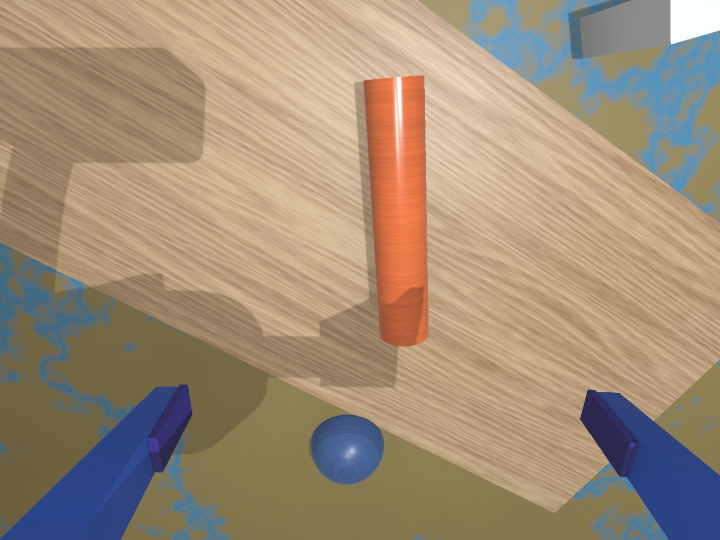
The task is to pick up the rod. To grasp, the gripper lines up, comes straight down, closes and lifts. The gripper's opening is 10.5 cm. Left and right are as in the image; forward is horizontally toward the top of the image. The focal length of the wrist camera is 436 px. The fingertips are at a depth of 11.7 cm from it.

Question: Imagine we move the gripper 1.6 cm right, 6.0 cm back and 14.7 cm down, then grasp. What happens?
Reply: It's held firmly, and lifts cleanly.

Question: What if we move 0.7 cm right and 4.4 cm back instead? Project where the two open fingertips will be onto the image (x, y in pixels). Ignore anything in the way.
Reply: (235, 518) and (578, 520)

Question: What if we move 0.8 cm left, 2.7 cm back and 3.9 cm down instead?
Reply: (216, 391) and (498, 394)

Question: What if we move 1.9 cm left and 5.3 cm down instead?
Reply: (188, 309) and (465, 313)

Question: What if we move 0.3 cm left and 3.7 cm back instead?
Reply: (198, 501) and (548, 504)

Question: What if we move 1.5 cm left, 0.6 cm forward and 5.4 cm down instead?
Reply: (198, 293) and (476, 298)

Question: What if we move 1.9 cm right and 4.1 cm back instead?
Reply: (274, 510) and (619, 512)

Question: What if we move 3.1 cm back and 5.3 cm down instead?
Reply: (247, 377) and (505, 380)

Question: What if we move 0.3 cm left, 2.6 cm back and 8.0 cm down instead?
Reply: (253, 332) and (482, 335)
